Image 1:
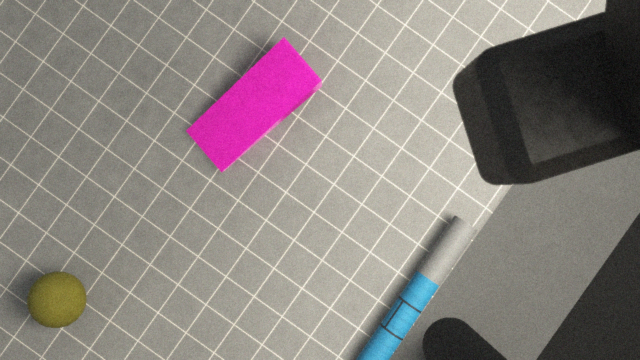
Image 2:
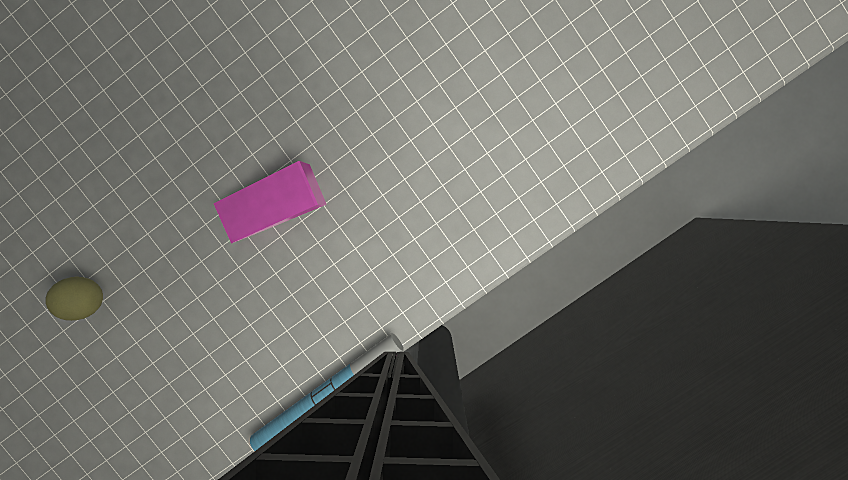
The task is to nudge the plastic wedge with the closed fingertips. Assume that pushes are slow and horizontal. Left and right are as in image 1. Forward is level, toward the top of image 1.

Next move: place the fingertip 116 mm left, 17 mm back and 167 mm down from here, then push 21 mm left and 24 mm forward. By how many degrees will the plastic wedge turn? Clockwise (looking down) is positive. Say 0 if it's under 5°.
25
